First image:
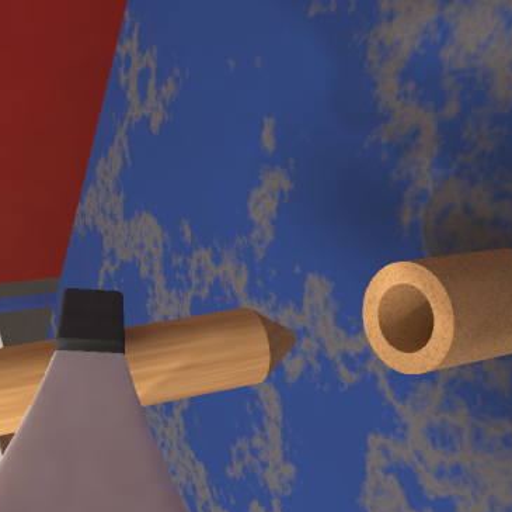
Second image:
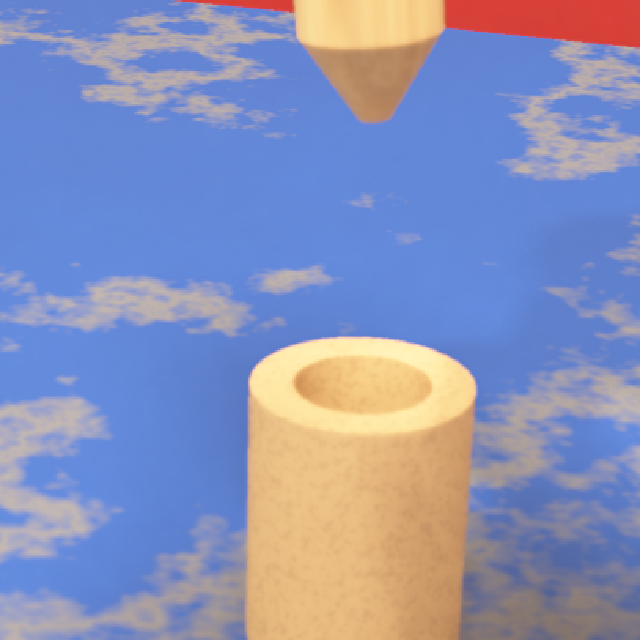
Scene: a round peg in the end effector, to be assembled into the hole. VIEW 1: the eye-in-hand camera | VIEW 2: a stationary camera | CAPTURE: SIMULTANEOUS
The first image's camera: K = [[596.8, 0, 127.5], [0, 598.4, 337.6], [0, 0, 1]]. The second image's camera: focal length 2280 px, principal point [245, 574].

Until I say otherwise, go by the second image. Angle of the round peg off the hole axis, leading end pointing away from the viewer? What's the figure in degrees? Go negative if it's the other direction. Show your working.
If it were straight, the round peg would be seen about 71° from end-on
It's seen about 75° from end-on
Its tail end leans 75 - 71 = 4° away from the viewer, so its leading end points toward the viewer
Answer: -4

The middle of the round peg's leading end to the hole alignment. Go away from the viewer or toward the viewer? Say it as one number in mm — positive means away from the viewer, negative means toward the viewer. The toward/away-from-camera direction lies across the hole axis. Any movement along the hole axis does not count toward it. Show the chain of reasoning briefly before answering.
The second image: leading end at [374, 118], hole at [362, 384]
The first image: leading end at [291, 337], hole at [404, 318]
Let g be the gap along the axis, d the offset away from the second image's camera, and s the offset to the right in the second image
s ≈ 0.1 mm
In the second image it looks 30.0 mm out along the axis: 0.91 g + 0.42 d = 30.0
In the first image it looks 0.0 mm across the axis (down is positive): -0.77 d - 0.64 s = 0.0
Solving: g = 33.0 mm, d = -0.1 mm
Answer: 0.1
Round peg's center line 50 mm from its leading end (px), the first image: [70, 378]
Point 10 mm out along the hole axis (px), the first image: [372, 324]
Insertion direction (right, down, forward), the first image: [0.92, -0.14, 0.36]
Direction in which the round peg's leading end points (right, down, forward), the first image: [0.95, -0.16, 0.26]
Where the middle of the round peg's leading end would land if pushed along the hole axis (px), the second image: [363, 384]
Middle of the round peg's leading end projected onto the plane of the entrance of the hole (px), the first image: [404, 318]
